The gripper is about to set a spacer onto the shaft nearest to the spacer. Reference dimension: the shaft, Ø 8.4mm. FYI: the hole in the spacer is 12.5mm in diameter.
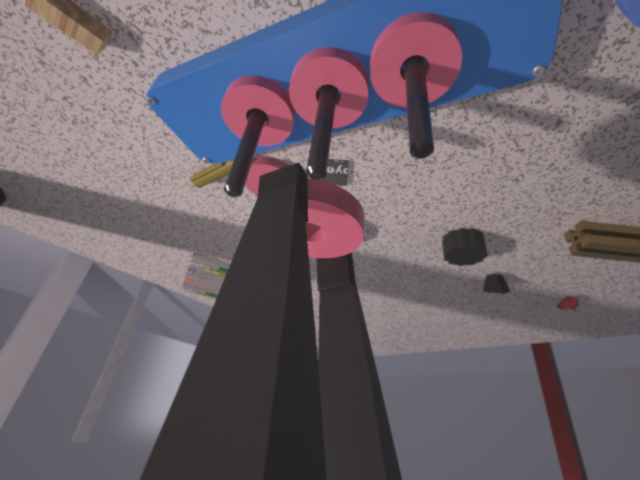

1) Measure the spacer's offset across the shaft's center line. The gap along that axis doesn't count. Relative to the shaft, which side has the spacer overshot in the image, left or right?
Right
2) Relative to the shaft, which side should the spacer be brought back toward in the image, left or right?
Left
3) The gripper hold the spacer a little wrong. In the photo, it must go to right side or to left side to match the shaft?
Left side
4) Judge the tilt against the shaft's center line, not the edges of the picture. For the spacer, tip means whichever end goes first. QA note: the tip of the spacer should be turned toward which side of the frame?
Left
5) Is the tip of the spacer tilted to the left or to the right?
The tip is tilted to the right.
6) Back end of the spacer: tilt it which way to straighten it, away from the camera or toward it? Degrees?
Toward the camera, 2°
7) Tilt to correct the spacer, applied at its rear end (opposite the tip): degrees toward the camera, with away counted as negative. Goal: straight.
2°
